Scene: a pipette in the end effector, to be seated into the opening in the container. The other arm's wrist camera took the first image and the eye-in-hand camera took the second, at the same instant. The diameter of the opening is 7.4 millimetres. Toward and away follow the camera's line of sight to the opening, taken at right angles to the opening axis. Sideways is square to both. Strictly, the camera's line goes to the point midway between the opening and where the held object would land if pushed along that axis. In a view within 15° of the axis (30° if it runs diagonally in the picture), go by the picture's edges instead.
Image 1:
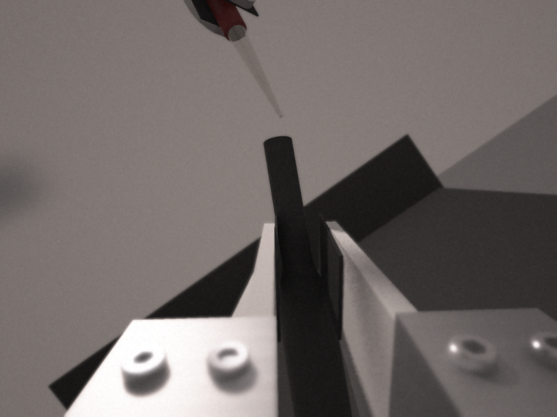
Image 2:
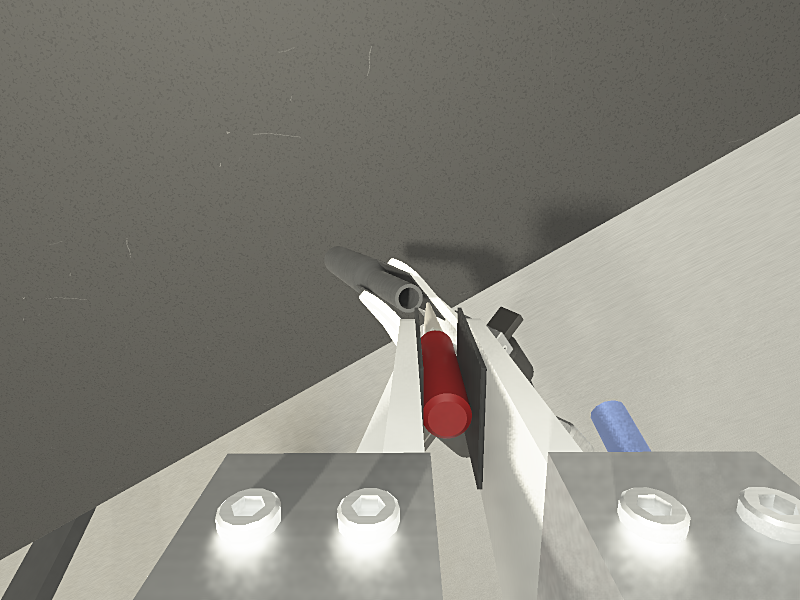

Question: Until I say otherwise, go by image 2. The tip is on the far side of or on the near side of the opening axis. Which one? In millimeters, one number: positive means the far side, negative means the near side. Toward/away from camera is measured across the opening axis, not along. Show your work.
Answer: Image 2: tip at [428, 304], opening at [409, 298]
Image 1: tip at [281, 116], opening at [277, 141]
Let g be the gap along the axis, d the offset away from image 2's camera, and s the offset downward in image 2
s ≈ -1.2 mm
In image 2 it looks 6.5 mm out along the axis: 0.35 g + 0.94 d + 0.01 s = 6.5
In image 1 it looks 7.8 mm out along the axis: 0.94 g + 0.31 d + 0.1 s = 7.8
Solving: g = 7.0 mm, d = 4.3 mm
Answer: 4.3
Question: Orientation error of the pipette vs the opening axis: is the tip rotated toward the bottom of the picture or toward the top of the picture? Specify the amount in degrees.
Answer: 13° up
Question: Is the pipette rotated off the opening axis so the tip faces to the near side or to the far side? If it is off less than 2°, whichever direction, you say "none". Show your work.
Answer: Tip at [428, 304]
50 mm back along its center line: [437, 362]
If it were straight, that would be at [504, 343]
The difference has a component of 44.1 px to the near side
At about 3.86 px/mm, that's 44.1 / 3.86 = 11.4 mm
Its back end leans asin(11.4 / 50) = 13° that way, so its tip points to the far side
Answer: far side
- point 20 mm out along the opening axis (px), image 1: [268, 86]
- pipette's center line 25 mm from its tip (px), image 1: [251, 61]
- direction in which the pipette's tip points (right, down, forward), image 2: [0.01, -0.26, 0.97]
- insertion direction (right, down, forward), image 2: [-0.29, -0.17, 0.94]
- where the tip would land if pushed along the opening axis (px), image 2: [421, 300]
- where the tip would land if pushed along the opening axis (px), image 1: [284, 136]
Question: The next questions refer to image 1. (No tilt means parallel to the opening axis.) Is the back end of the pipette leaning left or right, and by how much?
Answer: Left, 16°
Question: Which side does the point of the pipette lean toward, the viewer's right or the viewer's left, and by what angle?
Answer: The viewer's right, 16°
